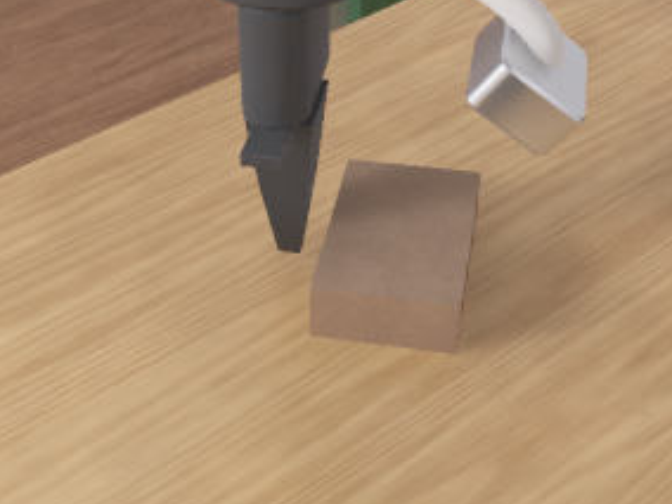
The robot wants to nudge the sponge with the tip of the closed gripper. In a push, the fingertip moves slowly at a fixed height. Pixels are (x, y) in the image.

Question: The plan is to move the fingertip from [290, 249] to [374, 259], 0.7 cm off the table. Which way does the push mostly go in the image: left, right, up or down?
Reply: right

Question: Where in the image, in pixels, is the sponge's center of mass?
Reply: [399, 250]

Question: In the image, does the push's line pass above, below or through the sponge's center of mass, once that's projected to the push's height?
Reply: Through it

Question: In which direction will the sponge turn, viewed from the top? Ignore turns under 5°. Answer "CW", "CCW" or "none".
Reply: none
